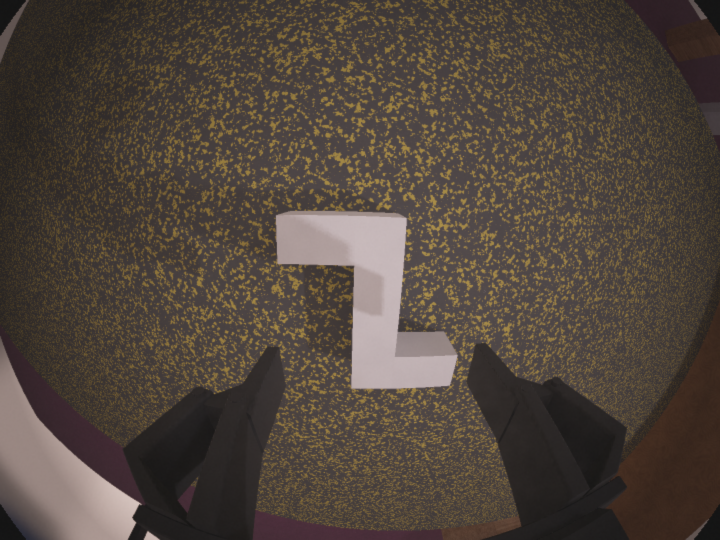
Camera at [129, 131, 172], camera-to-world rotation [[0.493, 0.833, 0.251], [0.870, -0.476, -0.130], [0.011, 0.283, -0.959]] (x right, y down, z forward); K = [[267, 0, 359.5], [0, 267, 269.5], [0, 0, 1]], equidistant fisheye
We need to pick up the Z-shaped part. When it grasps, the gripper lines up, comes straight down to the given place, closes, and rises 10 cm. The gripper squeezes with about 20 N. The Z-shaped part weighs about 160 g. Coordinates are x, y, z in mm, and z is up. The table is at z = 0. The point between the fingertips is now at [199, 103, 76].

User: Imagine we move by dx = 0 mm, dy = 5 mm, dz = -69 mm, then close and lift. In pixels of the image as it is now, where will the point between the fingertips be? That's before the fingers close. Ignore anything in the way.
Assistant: [378, 303]

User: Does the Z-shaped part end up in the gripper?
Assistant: Yes.
